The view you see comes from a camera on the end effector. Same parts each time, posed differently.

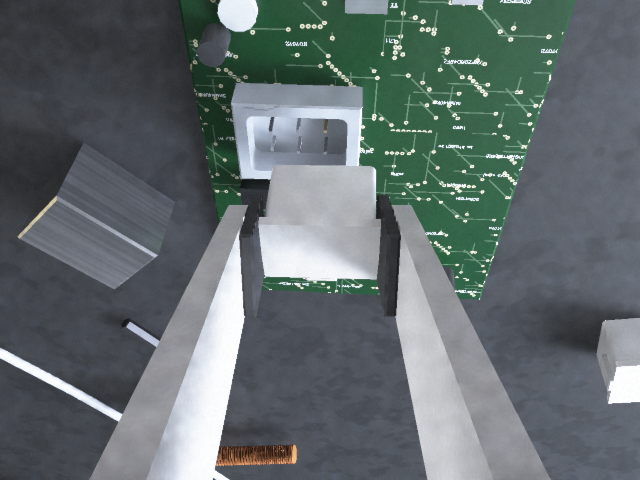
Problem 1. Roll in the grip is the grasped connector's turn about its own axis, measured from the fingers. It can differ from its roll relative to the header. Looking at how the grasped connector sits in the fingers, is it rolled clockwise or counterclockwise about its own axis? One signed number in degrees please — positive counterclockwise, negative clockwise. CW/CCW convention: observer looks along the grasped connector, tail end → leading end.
2
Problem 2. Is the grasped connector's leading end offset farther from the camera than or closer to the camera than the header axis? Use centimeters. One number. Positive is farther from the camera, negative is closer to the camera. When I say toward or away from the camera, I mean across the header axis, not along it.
0.2
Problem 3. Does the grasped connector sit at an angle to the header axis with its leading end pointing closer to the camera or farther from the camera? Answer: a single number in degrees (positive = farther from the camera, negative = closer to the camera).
0
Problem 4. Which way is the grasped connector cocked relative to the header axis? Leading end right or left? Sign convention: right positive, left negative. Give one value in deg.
0
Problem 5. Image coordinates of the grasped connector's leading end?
(324, 191)
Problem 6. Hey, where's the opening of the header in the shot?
(297, 146)
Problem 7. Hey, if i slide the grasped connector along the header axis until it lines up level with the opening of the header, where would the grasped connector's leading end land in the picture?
(327, 155)
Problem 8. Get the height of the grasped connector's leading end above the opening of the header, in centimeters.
1.2

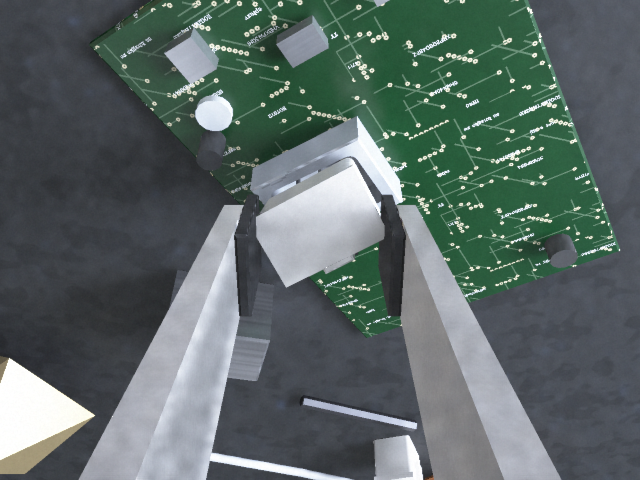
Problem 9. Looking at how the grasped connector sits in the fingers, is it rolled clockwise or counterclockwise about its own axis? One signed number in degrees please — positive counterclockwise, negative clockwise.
29
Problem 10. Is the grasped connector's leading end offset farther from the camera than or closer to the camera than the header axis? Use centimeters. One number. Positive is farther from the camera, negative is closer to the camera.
-0.2
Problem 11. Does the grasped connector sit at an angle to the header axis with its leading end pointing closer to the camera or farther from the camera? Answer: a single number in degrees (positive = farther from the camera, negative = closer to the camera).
29
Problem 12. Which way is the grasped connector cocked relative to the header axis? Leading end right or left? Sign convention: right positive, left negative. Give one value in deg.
3
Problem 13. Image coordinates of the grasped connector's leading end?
(323, 207)
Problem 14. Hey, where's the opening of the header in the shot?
(327, 196)
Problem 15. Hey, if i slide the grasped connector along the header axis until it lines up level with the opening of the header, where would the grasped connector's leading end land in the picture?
(323, 191)
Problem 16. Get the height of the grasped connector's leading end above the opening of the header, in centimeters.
0.5

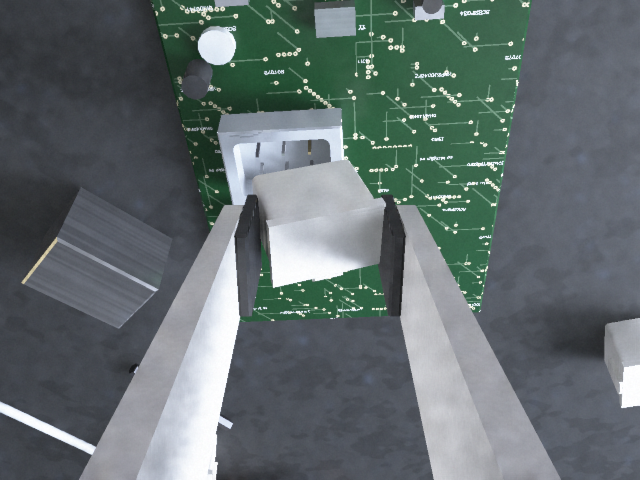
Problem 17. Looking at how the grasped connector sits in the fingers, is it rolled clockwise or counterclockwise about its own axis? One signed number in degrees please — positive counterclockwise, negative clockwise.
0
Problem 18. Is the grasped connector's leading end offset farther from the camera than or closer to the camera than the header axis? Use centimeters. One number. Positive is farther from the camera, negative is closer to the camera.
-0.3
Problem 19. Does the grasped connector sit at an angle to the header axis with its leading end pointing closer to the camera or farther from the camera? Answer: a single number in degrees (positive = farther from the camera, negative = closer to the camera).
4
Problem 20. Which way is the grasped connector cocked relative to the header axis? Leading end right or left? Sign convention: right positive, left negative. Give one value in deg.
-18
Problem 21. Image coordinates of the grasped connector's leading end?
(302, 195)
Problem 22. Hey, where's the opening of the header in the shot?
(284, 169)
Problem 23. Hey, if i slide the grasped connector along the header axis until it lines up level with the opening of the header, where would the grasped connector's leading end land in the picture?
(303, 159)
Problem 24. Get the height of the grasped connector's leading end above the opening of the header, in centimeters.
1.3

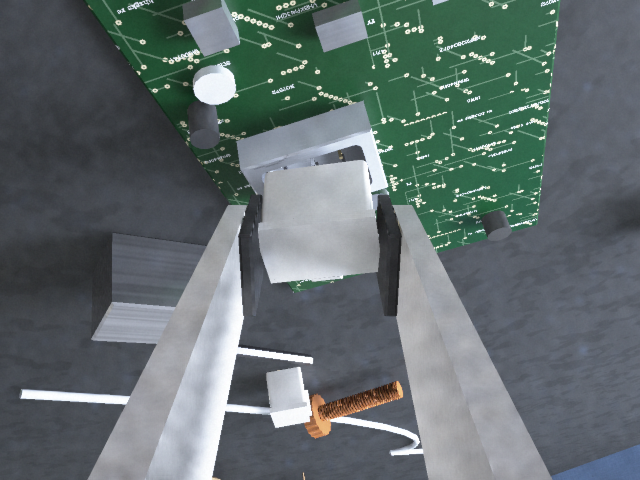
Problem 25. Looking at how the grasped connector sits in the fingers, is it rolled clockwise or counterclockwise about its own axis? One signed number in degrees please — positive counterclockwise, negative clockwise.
9
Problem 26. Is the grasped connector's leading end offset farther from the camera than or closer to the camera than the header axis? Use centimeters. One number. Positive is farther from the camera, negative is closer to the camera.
0.0
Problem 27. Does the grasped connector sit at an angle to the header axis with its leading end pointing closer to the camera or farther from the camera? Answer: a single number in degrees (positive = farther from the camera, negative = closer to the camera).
14
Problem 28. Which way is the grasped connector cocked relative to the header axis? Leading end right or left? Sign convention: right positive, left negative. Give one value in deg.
8
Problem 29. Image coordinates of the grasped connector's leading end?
(320, 191)
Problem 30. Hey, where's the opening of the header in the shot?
(318, 179)
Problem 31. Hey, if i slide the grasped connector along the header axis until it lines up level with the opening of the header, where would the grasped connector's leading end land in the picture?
(317, 180)
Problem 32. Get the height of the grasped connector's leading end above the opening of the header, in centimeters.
0.3

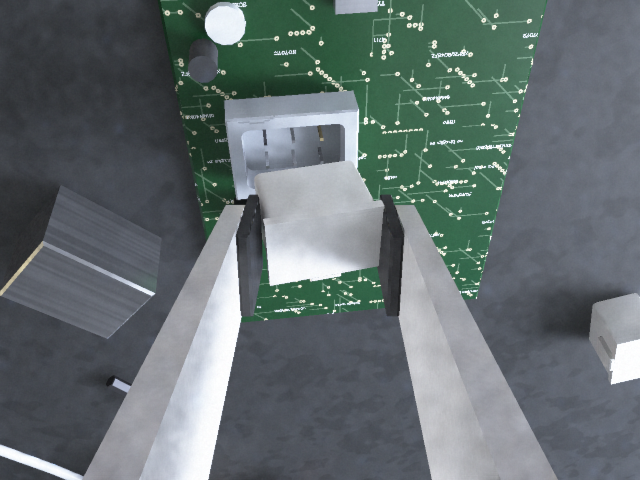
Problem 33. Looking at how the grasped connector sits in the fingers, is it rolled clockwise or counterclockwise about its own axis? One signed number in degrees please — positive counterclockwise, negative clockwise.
1
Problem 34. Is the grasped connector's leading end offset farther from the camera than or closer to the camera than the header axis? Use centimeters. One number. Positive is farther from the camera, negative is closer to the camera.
0.5
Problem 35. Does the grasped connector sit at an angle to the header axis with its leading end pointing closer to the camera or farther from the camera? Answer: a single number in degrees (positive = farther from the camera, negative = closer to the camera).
2
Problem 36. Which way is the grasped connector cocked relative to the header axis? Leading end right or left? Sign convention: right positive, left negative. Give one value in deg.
-8
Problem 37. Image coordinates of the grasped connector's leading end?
(305, 194)
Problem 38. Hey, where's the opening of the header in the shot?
(294, 157)
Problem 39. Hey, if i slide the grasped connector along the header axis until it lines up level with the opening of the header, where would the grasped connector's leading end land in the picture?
(302, 173)
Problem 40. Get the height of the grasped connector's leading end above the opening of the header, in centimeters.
0.8

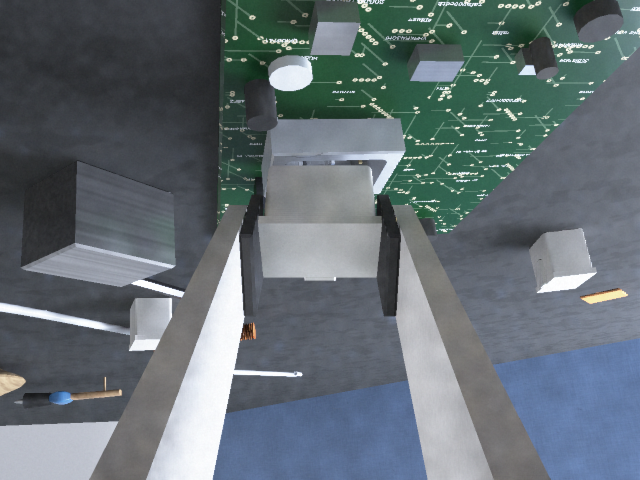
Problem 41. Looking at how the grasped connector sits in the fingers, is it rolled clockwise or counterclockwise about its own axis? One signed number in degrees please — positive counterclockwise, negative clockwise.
0
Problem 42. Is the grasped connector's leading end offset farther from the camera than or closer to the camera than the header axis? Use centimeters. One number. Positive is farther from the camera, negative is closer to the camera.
-0.2
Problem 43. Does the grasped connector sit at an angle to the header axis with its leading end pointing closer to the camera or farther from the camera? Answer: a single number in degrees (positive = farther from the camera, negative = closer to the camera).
26
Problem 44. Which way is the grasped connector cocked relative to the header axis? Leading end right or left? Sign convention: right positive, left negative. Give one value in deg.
4
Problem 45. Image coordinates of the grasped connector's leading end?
(319, 191)
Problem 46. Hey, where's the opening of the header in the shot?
(331, 176)
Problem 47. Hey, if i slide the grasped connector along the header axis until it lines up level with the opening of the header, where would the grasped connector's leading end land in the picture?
(317, 174)
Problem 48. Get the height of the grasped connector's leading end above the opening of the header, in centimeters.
0.4
